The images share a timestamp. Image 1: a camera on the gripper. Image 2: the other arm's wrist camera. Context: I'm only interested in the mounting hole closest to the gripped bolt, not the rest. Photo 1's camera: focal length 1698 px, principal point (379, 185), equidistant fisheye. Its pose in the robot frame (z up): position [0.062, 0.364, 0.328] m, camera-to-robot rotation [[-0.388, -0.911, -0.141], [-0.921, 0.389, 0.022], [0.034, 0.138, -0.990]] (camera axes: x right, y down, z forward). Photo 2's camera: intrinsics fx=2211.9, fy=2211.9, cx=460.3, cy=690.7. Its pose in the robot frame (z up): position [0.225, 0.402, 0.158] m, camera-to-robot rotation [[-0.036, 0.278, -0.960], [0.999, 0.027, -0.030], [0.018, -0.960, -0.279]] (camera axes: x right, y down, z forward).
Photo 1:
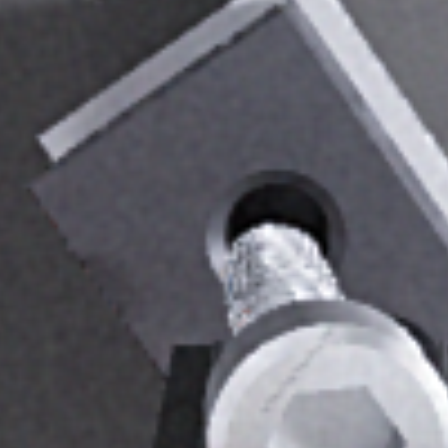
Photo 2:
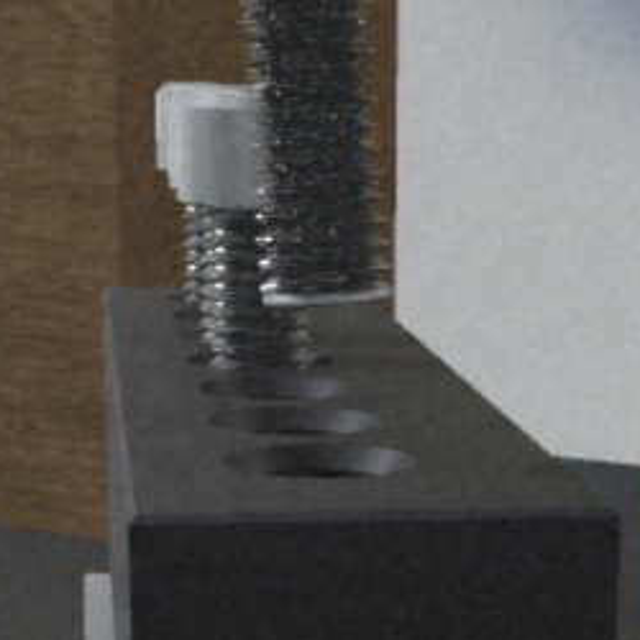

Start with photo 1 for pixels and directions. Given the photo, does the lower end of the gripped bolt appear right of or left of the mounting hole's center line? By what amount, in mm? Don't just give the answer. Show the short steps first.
Leading end at (273, 274), mounting hole at (276, 238)
Gap along the axis ≈ 13.8 mm
Pushed straight in, it lands at (276, 253)
Its miss has a component of 0.4 px left
Scale that way ≈ 8.14 px/mm
Offset = 0.4 / 8.14 = 0.0 mm
=> 0.0 mm
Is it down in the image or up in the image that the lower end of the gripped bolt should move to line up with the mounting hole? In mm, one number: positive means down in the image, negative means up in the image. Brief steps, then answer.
Leading end at (273, 274), mounting hole at (276, 238)
Gap along the axis ≈ 13.8 mm
Pushed straight in, it lands at (276, 253)
Its miss has a component of 14.4 px down in the image
Scale that way ≈ 8.02 px/mm
Offset = 14.4 / 8.02 = 1.8 mm
=> -1.8
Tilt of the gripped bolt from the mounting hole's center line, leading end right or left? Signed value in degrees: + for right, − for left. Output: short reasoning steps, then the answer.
Leading end at (273, 274)
50 mm back along its center line: (309, 378)
If it were straight, that would be at (257, 384)
The difference has a component of 51.8 px right
At about 11.62 px/mm, that's 51.8 / 11.62 = 4.5 mm
Its back end leans asin(4.5 / 50) = 5° that way, so its leading end points left
=> -5
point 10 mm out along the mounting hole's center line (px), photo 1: (274, 253)
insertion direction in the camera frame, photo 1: [-0.03, -0.14, 0.99]
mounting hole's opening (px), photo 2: (318, 460)
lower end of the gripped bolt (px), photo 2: (329, 301)
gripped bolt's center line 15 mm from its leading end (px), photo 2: (314, 125)
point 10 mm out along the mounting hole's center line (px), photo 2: (318, 347)
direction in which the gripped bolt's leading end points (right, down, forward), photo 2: [0.07, 0.97, 0.25]
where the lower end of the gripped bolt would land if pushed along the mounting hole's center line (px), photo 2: (328, 457)
